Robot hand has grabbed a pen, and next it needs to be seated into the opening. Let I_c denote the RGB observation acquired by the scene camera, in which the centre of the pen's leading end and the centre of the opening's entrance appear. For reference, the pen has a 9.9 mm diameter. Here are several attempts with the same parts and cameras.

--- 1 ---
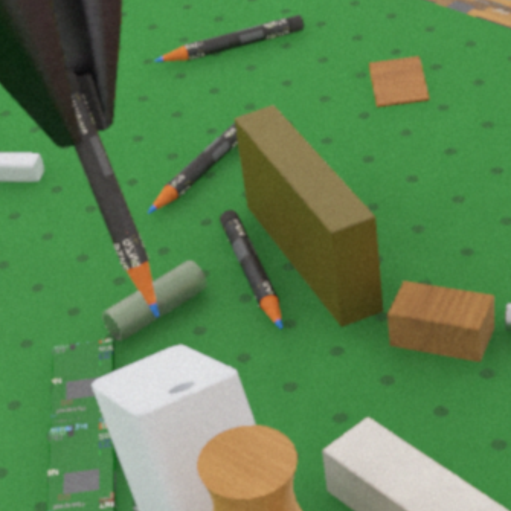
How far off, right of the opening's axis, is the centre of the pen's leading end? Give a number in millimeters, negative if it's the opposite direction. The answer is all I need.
1
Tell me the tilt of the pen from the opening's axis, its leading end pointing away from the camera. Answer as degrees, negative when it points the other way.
-5
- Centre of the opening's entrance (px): x=181, y=387
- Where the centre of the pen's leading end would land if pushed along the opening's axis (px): x=184, y=391
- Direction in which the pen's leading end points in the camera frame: [0.38, 0.92, 0.08]

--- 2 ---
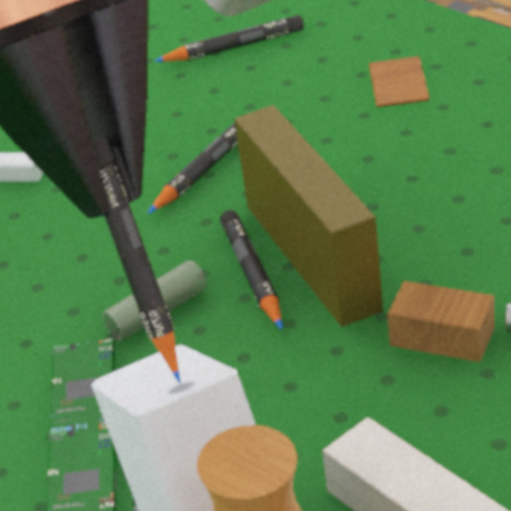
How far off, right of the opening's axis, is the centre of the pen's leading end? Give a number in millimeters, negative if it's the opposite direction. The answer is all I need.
0
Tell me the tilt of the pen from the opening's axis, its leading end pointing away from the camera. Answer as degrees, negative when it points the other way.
0
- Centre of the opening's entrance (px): x=181, y=387
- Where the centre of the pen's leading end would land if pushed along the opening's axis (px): x=181, y=387
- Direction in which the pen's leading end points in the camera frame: [0.34, 0.92, 0.18]
